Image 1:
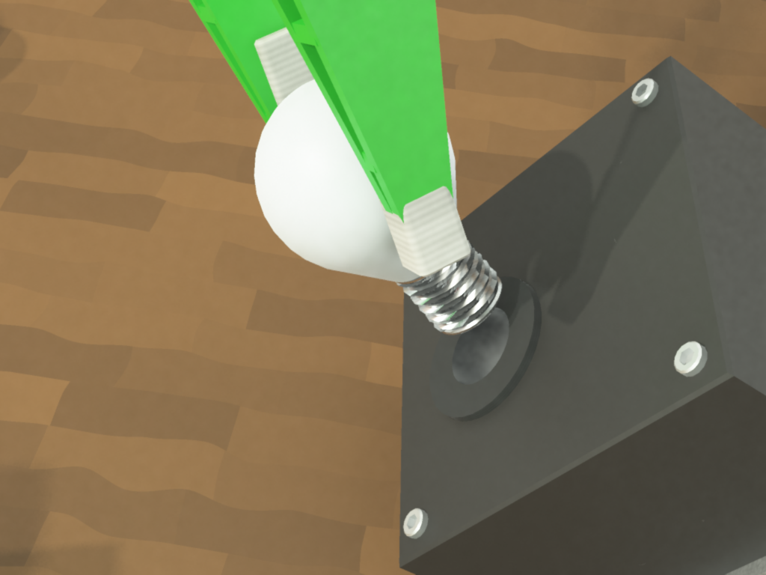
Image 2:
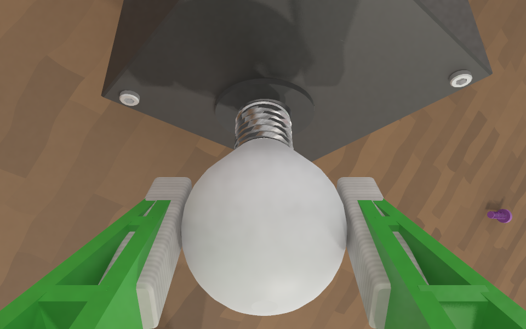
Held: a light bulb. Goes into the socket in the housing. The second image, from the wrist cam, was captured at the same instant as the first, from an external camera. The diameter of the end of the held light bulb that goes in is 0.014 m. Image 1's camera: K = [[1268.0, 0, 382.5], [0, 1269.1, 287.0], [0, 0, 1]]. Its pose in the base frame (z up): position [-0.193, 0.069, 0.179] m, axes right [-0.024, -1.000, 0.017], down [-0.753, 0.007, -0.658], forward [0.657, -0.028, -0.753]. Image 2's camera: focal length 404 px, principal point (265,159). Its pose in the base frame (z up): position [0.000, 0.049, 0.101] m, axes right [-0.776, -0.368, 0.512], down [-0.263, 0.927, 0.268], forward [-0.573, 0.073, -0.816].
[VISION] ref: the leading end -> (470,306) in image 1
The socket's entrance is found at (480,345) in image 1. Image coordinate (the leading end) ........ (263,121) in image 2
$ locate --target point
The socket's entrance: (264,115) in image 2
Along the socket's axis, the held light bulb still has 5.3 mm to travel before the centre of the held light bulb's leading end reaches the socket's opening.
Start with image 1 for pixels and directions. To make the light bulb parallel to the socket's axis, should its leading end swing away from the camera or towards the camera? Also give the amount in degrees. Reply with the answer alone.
1 deg towards
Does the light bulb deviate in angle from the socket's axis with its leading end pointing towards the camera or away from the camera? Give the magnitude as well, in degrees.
1 deg away
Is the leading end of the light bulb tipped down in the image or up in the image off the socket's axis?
down
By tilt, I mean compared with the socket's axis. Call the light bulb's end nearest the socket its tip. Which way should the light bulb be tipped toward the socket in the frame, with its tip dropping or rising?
rising
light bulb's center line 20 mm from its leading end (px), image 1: (401,225)
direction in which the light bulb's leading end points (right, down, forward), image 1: [0.60, 0.66, 0.46]
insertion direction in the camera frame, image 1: [0.77, 0.43, 0.46]
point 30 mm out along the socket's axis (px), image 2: (264,222)
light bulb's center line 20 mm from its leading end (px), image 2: (263,181)
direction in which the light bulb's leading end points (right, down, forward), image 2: [-0.01, -0.71, 0.70]
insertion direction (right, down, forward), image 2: [0.00, -0.88, 0.47]
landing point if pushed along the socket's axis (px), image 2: (263,103)
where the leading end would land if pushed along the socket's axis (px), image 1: (493,319)
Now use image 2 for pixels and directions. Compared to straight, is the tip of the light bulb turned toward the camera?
No
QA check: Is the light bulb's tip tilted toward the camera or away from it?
The tip is tilted 17° away from the camera.
